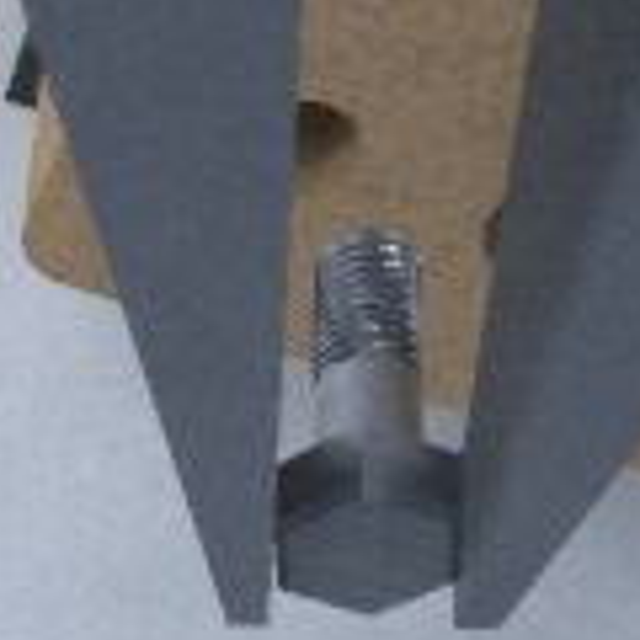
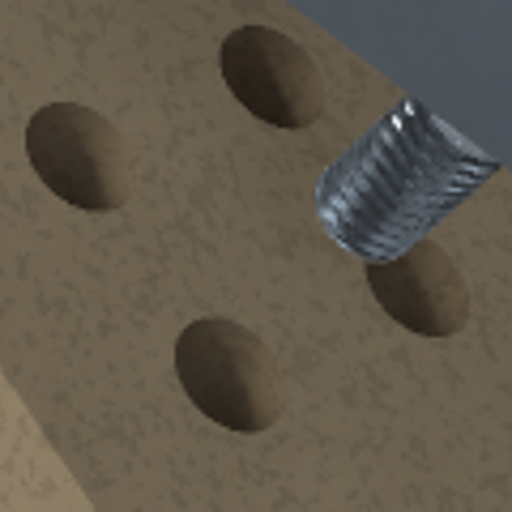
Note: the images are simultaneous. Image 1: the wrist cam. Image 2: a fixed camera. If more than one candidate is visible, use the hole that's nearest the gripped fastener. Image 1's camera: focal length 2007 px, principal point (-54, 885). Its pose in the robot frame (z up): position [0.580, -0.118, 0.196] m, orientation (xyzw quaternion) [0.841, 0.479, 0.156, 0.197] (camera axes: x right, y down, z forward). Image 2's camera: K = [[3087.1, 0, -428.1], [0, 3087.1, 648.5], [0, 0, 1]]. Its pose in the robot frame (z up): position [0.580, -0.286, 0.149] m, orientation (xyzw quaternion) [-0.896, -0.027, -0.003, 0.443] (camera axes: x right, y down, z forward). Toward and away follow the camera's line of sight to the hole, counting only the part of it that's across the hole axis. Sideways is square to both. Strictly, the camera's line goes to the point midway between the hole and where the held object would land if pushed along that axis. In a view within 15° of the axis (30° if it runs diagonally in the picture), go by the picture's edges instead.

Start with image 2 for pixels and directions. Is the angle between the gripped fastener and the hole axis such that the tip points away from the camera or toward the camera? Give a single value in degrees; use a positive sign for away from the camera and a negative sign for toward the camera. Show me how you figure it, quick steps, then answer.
Tip at (359, 216)
10 mm back along its center line: (447, 136)
If it were straight, that would be at (447, 136)
The difference has a component of 0.0 px toward the camera
At about 9.96 px/mm, that's 0.0 / 9.96 = 0.0 mm
Its rear end leans asin(0.0 / 10) = 0° that way
So: 0
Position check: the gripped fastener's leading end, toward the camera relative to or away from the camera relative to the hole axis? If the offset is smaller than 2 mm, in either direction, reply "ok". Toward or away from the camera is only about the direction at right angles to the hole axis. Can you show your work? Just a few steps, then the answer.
Image 2: tip at (359, 216), hole at (231, 374)
Image 1: tip at (367, 267), hole at (302, 151)
Let g be the gap along the axis, d the offset away from image 2's camera, and s the offset downward in image 2
s ≈ -2.3 mm
In image 2 it looks 13.6 mm out along the axis: 0.71 g + 0.7 d = 13.6
In image 1 it looks 5.0 mm across the axis (right is positive): 0.97 d - 0.23 s = 5.0
Solving: g = 14.6 mm, d = 4.6 mm
So: Away
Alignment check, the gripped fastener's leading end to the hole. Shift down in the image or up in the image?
Down
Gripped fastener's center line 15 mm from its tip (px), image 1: (367, 416)
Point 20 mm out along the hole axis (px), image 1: (297, 333)
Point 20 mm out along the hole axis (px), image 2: (395, 229)
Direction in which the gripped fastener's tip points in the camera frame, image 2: [-0.37, 0.41, 0.83]
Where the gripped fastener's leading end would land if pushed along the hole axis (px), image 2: (244, 321)
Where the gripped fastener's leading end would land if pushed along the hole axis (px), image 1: (367, 137)
